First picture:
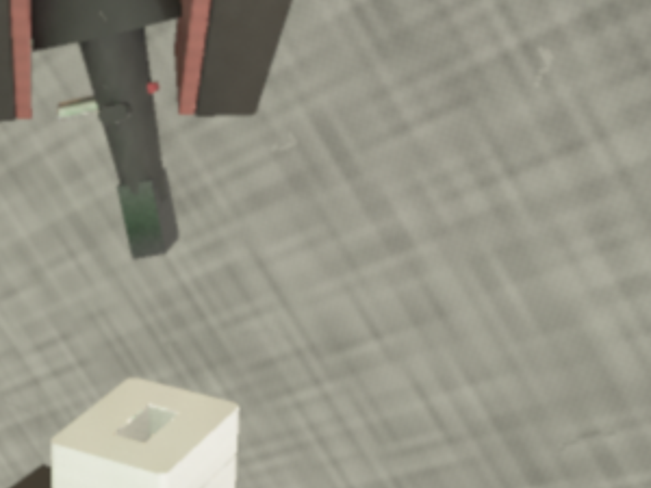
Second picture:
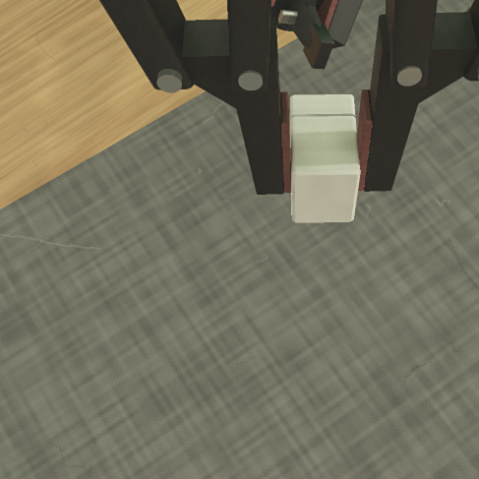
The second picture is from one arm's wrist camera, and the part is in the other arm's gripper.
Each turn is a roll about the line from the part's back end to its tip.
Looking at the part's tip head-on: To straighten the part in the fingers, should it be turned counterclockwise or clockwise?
clockwise
